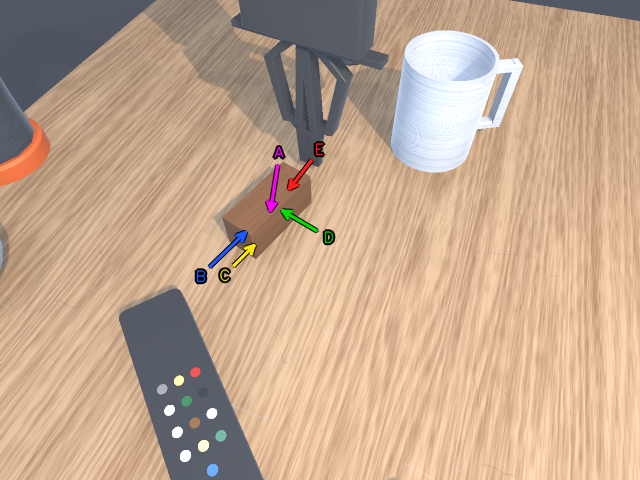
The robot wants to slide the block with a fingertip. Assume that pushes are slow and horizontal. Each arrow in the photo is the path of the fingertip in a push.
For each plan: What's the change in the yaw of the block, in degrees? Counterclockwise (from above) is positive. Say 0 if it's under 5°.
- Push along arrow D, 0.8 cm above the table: 28
